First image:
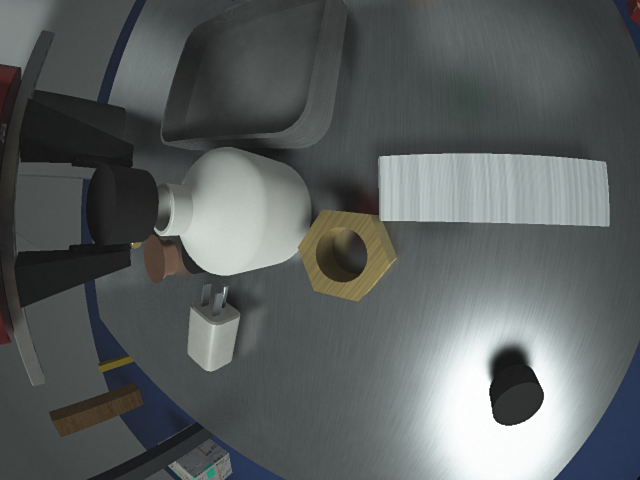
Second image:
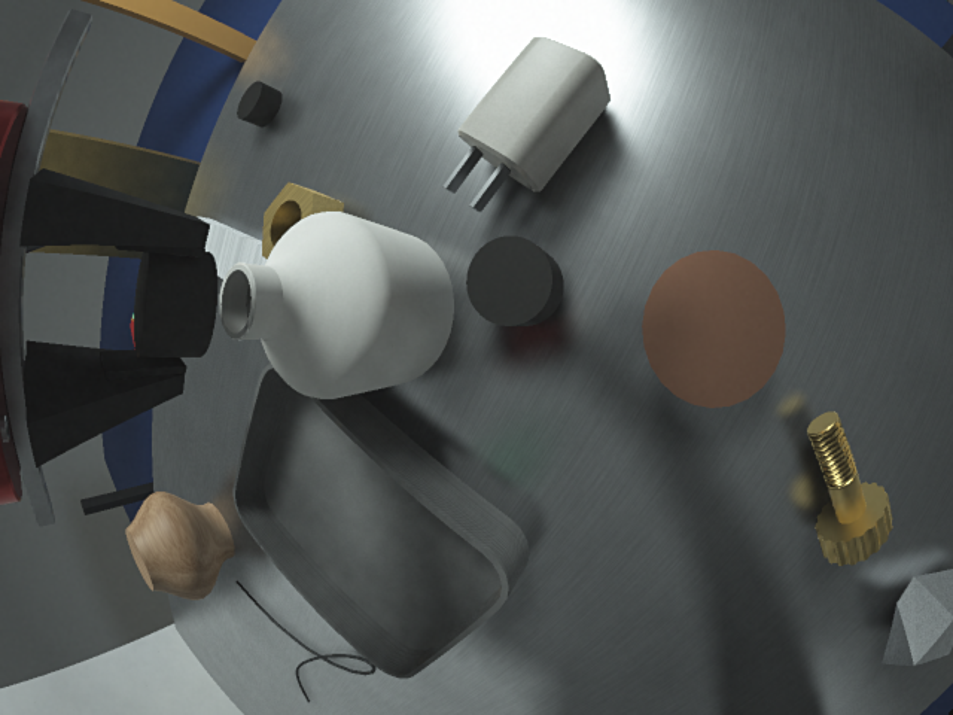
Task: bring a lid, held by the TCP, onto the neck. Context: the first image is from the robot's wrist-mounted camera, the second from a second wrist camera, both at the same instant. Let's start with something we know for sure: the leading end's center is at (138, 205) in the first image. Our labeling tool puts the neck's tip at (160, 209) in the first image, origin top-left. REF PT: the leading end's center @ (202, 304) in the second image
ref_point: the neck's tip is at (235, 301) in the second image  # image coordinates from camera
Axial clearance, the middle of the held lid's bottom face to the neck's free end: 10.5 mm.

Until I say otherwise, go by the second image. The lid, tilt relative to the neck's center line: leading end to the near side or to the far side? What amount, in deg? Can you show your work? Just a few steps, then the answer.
If it were straight, the lid would be seen about 65° from end-on
It's seen about 74° from end-on
Its rear end leans 74 - 65 = 9° to the far side, so its leading end points to the near side
Final answer: near side, 9 deg
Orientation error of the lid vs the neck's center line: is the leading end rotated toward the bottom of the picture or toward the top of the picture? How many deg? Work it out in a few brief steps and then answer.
Leading end at (202, 304)
10 mm back along its center line: (168, 301)
If it were straight, that would be at (169, 303)
The difference has a component of 1.8 px toward the top of the picture
At about 3.95 px/mm, that's 1.8 / 3.95 = 0.5 mm
Its rear end leans asin(0.5 / 10) = 3° that way, so its leading end points toward the bottom of the picture
Final answer: down, 3 deg
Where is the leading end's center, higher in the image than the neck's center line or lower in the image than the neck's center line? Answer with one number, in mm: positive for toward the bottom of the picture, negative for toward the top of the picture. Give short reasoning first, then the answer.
Leading end at (202, 304), neck at (235, 301)
Gap along the axis ≈ 10.5 mm
Pushed straight on, it lands at (234, 305)
Its miss has a component of 3.9 px toward the bottom of the picture
Scale that way ≈ 3.54 px/mm
Offset = 3.9 / 3.54 = 1.1 mm
Final answer: 1.1
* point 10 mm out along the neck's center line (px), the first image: (139, 209)
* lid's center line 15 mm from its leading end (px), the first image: (106, 204)
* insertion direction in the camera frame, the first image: [0.47, -0.03, 0.88]
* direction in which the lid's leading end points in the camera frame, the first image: [0.32, -0.03, 0.95]
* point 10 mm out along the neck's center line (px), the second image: (205, 300)
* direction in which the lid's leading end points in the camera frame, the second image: [0.57, 0.02, 0.82]
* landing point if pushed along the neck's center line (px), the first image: (161, 206)
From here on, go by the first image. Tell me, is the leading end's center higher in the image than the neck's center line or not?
yes
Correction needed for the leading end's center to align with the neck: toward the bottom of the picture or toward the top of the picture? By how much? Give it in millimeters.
down, 1.3 mm
